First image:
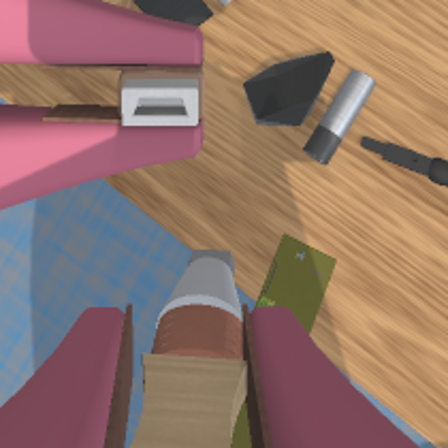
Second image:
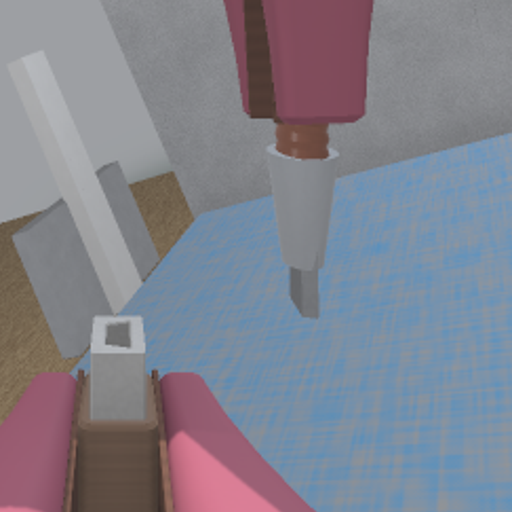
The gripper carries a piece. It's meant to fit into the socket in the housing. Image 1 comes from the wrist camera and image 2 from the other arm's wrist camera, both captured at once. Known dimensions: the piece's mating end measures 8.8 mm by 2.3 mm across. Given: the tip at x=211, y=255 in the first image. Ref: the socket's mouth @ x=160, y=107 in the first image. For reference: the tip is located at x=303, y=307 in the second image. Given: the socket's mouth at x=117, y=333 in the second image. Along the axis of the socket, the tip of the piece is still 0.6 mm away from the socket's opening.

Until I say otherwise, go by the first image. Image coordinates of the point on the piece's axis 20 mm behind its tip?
x=203, y=313
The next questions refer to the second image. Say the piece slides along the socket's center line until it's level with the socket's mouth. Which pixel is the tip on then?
x=303, y=311
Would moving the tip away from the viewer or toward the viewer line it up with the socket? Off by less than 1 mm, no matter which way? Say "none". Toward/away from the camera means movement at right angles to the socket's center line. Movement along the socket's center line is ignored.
toward
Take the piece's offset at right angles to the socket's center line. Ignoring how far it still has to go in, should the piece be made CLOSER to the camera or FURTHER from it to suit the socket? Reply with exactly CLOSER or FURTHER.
CLOSER
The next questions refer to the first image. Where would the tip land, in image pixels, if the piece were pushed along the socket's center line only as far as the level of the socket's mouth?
x=211, y=253
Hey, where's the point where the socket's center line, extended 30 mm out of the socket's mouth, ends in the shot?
x=152, y=161
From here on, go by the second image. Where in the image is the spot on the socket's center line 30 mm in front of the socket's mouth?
x=117, y=116
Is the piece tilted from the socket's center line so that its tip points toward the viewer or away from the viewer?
away
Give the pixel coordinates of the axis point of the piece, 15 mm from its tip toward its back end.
x=302, y=209
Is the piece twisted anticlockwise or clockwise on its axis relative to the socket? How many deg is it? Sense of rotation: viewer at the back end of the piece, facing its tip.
0.0°
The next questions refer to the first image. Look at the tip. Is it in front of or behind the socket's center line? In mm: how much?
behind, 28.7 mm
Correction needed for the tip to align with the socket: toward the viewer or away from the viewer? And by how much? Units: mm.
toward, 28.7 mm
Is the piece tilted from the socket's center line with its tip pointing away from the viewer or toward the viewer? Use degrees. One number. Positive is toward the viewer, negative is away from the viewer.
-0.4
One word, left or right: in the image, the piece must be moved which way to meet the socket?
left
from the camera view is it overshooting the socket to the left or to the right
to the right
